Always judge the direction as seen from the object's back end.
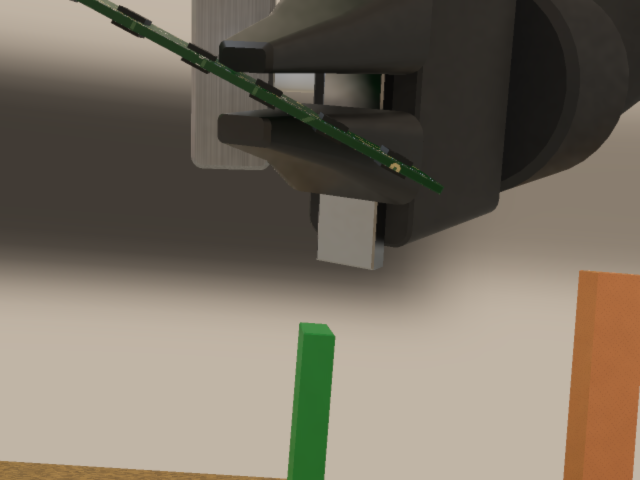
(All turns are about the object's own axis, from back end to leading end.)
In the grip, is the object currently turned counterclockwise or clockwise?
Counterclockwise
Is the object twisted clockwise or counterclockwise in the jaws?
Counterclockwise
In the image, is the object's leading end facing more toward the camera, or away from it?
Toward
